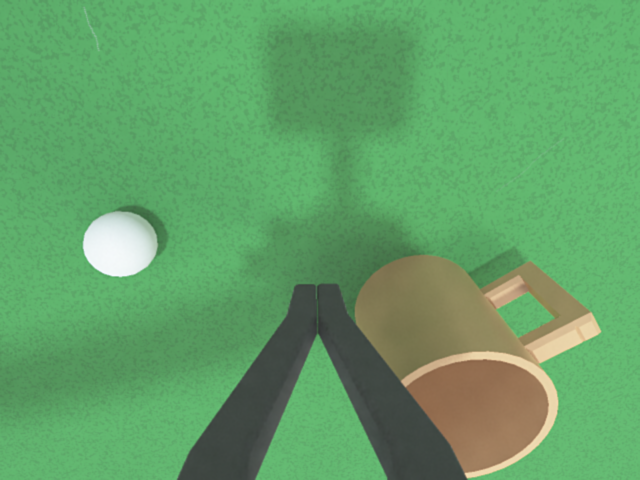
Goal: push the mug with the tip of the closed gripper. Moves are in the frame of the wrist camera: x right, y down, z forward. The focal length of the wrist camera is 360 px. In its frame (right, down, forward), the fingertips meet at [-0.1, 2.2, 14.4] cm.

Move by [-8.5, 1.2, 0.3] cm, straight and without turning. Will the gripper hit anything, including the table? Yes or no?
No

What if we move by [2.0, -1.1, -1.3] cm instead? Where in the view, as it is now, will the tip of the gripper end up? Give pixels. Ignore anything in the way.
[370, 269]

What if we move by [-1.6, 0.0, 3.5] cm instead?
[285, 284]

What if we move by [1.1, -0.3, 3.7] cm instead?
[339, 279]
